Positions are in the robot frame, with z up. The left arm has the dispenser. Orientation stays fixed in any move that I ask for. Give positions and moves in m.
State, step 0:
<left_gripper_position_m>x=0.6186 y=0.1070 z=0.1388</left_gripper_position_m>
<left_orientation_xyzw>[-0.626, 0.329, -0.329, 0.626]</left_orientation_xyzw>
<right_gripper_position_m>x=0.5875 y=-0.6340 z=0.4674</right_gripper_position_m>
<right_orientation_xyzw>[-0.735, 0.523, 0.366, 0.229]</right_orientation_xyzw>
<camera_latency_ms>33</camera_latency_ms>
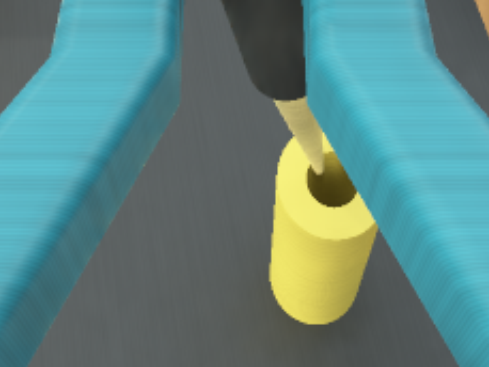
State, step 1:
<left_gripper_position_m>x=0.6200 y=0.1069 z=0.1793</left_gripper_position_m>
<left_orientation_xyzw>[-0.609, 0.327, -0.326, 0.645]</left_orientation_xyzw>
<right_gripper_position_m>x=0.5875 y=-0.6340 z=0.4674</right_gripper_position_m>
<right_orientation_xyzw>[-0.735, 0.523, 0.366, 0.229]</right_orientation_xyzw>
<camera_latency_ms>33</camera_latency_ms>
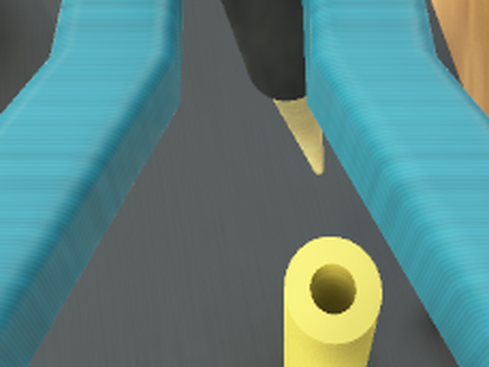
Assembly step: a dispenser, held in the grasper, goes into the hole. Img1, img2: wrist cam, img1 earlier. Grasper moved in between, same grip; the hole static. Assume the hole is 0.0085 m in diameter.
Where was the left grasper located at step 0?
x=0.6186 y=0.1070 z=0.1388
